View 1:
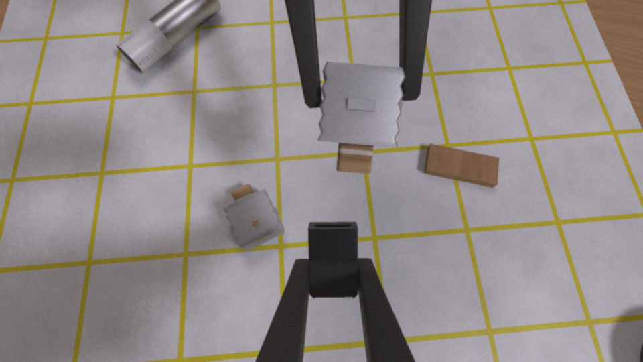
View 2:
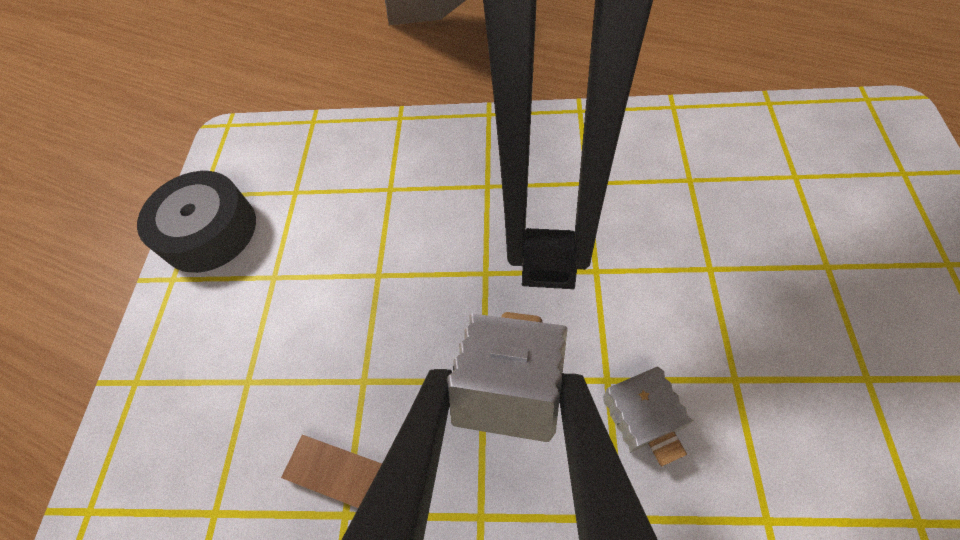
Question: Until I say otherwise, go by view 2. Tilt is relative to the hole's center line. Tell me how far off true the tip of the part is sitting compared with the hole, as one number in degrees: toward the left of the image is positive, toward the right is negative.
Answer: -6°
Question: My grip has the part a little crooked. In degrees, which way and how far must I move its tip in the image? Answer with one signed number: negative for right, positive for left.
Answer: 6°
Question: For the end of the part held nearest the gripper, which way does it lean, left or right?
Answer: left
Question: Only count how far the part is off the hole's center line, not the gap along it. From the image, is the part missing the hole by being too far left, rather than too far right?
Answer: Yes
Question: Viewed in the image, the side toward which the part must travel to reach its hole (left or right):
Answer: Right
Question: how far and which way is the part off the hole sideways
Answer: 7 mm left
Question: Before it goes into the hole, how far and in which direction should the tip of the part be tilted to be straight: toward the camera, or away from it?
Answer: 3° away from the camera
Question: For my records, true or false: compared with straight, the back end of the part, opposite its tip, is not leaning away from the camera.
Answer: False
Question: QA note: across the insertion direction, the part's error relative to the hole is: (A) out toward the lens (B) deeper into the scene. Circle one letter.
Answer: B
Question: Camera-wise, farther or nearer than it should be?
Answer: Farther
